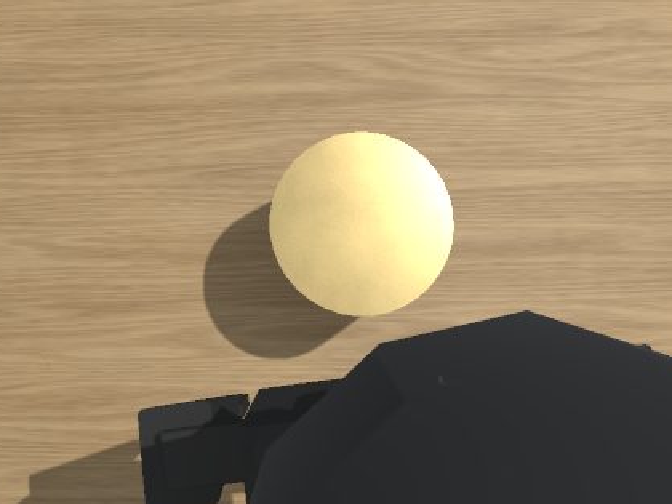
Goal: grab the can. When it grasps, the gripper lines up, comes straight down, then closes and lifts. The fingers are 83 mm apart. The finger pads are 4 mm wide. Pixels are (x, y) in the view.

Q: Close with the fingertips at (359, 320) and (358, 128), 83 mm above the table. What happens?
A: It's held firmly, and lifts cleanly.
